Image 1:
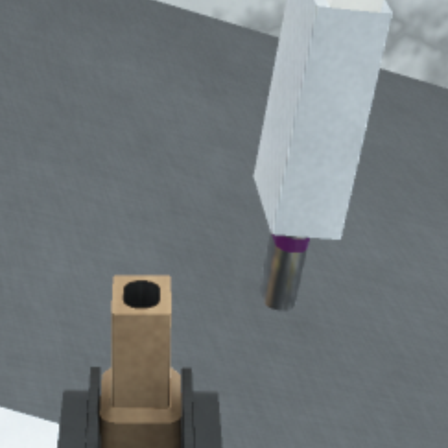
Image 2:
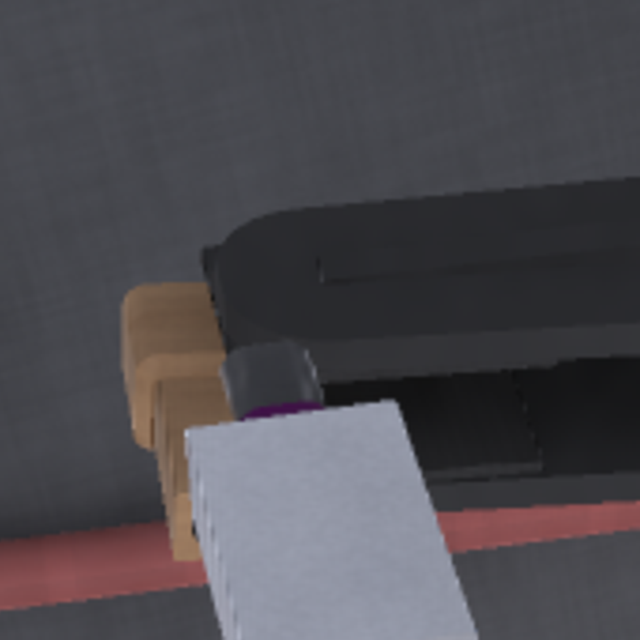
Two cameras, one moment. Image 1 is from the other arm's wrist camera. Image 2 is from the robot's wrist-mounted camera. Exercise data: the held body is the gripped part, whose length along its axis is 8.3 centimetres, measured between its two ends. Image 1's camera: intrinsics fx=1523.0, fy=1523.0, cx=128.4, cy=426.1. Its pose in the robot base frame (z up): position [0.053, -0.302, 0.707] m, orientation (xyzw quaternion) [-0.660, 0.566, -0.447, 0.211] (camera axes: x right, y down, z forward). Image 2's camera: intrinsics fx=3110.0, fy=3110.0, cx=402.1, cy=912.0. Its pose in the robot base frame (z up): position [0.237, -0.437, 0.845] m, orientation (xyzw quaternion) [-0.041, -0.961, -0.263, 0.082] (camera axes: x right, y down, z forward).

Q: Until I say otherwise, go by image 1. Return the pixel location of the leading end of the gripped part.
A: [277, 296]
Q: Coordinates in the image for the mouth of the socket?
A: [141, 294]
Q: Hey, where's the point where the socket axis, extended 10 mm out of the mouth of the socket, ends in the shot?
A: [142, 218]
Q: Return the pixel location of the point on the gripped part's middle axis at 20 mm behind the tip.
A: [309, 142]
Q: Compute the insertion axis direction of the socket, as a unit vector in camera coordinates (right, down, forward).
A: [0.00, 0.84, 0.55]
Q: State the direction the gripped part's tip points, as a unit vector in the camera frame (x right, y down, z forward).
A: [-0.12, 0.82, 0.56]
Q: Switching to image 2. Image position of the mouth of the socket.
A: [238, 524]
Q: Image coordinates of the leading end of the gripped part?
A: [265, 365]
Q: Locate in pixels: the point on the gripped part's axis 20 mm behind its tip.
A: [314, 529]
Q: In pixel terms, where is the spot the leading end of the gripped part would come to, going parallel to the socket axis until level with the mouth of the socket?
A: [264, 361]
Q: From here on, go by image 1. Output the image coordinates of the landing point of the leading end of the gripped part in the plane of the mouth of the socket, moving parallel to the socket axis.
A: [276, 300]
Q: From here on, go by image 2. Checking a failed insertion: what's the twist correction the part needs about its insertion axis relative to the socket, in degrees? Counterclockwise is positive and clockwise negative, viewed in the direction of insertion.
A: -5°
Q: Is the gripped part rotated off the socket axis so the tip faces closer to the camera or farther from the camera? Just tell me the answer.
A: farther
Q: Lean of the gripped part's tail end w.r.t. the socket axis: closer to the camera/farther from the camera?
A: closer
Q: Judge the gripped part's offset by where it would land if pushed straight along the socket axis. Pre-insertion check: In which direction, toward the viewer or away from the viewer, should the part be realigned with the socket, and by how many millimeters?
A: Away from the viewer, 15.6 mm
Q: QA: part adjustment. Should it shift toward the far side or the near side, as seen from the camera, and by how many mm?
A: Far side, 15.6 mm
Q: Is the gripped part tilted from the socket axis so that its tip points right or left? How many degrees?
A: 3° left
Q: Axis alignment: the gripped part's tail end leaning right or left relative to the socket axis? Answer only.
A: right
